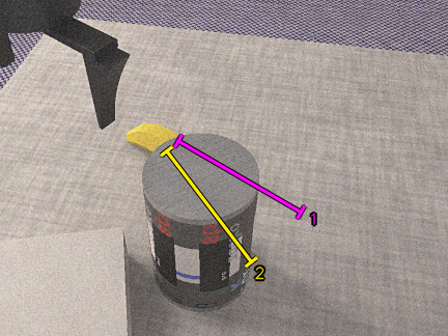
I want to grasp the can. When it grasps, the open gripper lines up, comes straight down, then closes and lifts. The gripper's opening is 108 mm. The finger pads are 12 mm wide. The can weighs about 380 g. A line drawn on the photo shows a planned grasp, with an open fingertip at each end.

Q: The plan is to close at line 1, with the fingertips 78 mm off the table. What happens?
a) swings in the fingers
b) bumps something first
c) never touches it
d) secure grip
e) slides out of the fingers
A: e
